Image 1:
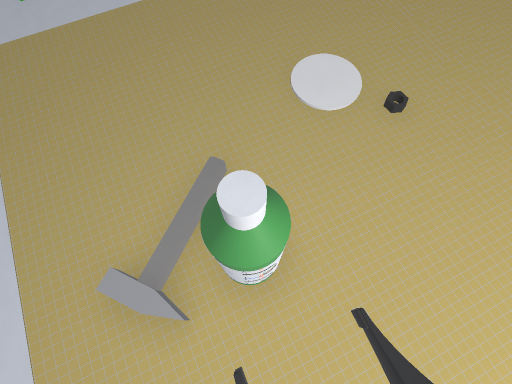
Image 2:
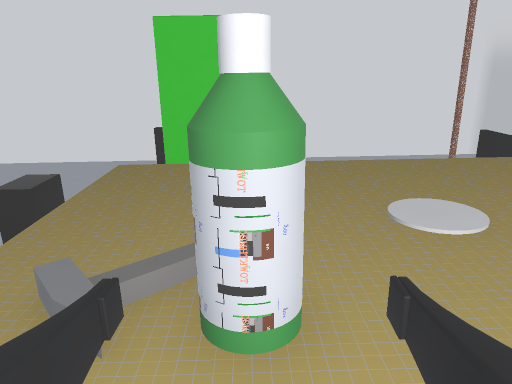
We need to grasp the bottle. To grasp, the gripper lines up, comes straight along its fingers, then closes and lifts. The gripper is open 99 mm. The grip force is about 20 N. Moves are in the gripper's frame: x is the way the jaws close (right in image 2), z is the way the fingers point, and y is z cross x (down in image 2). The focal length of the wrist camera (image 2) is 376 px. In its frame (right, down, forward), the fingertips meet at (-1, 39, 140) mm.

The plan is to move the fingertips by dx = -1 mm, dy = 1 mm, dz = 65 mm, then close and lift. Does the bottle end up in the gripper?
No.

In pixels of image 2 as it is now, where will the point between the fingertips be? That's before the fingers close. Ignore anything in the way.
(254, 230)

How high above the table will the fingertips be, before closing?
73 mm

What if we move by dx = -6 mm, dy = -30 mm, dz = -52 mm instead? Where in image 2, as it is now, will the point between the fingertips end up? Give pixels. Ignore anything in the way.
(215, 312)

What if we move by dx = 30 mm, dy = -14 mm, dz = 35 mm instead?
(322, 224)

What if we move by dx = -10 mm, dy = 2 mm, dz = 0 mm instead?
(227, 299)
